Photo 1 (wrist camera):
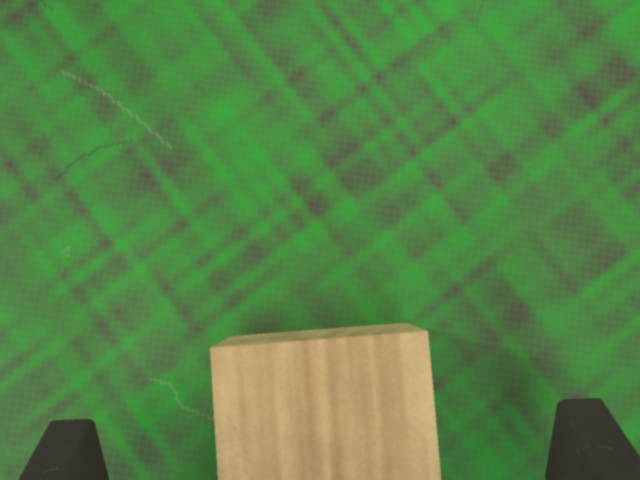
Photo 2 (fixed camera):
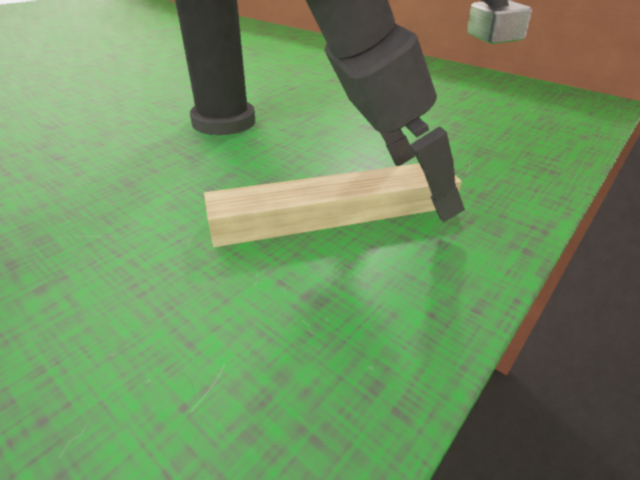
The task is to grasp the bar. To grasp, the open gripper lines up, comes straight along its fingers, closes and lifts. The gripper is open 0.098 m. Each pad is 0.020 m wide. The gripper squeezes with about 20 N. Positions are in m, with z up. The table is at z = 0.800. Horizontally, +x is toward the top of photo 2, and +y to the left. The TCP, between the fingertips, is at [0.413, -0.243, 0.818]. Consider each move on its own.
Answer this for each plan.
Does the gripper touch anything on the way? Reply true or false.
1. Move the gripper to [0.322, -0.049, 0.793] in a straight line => true
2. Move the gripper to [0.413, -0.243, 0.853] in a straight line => false
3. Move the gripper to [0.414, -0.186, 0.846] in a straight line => false
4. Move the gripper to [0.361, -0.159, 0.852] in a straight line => false
